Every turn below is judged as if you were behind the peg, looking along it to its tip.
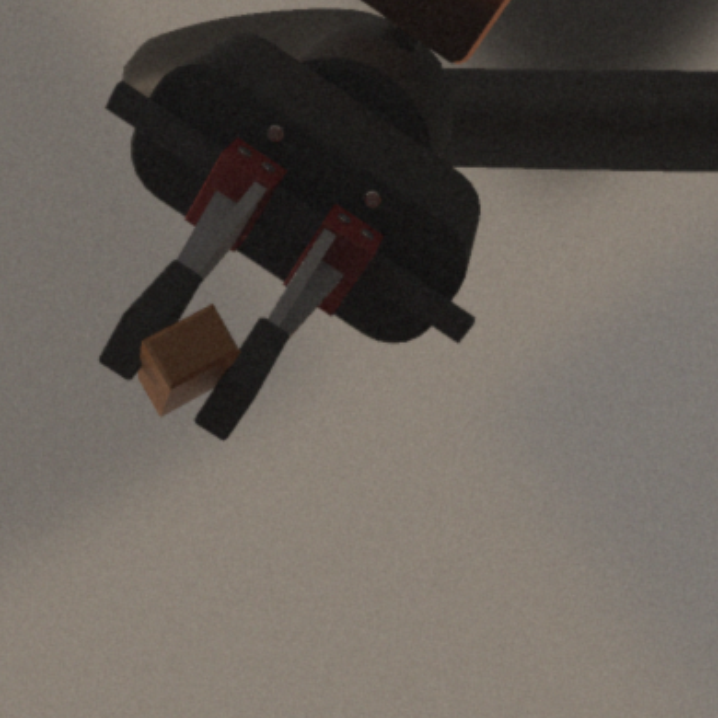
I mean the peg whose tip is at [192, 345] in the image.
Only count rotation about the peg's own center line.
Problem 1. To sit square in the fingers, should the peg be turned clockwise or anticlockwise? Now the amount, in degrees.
28 degrees clockwise

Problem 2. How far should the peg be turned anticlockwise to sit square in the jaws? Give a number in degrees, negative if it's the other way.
-28
